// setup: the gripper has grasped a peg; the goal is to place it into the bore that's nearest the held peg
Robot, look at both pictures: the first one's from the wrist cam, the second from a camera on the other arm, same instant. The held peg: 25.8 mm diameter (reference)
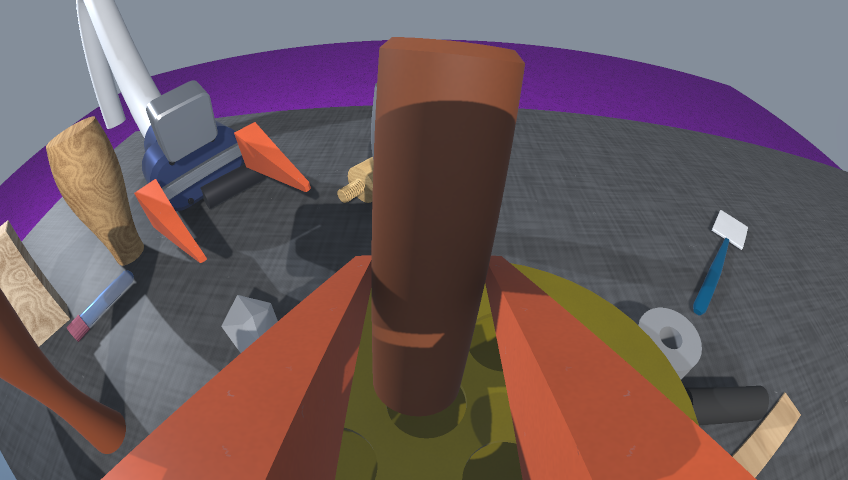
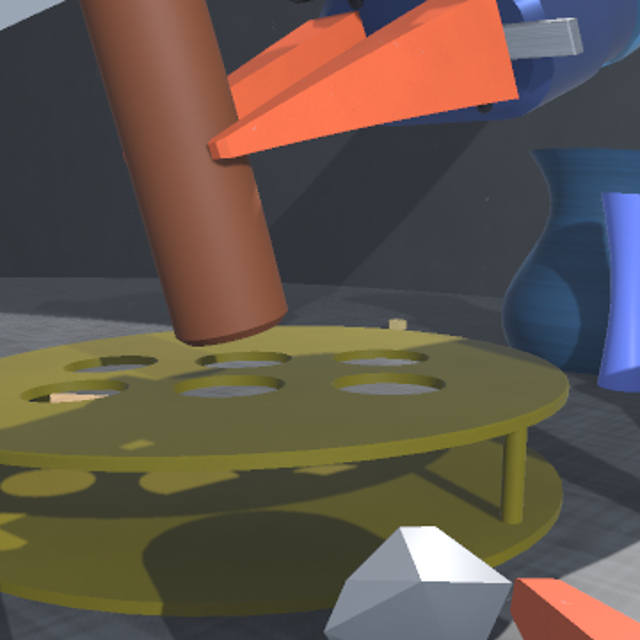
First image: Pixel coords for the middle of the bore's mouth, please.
(426, 401)

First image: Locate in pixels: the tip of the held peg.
(416, 384)

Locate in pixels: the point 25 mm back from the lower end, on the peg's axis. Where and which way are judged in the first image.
(422, 325)

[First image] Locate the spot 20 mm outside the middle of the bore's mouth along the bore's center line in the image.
(426, 373)

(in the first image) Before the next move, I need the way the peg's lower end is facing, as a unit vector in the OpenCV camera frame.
[-0.09, 0.86, 0.50]

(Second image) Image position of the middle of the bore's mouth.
(228, 385)

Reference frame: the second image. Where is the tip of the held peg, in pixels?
(233, 331)

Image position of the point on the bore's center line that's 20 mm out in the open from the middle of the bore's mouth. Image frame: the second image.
(223, 298)

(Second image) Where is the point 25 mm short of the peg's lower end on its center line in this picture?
(205, 223)

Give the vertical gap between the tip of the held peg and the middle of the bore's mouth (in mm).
12.8

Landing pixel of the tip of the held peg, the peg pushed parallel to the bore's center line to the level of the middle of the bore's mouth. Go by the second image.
(236, 387)

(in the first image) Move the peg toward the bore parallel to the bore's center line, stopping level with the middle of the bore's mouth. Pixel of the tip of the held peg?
(417, 400)

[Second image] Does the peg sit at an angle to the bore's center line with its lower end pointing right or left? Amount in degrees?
11 degrees right

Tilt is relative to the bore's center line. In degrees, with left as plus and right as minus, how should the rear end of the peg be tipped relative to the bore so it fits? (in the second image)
-11°

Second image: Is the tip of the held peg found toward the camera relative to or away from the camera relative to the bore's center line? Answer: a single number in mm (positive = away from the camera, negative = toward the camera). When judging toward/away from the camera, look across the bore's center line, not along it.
-2.4

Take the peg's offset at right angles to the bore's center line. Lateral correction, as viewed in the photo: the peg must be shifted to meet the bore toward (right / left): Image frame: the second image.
Left

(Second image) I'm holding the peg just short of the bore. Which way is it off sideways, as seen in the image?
Right.

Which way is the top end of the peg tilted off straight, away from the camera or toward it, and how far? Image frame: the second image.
Toward the camera, 4 degrees

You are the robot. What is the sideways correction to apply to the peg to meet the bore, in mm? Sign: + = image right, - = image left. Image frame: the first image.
+3.0 mm

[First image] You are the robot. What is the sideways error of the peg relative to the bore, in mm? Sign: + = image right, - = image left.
-3.0 mm
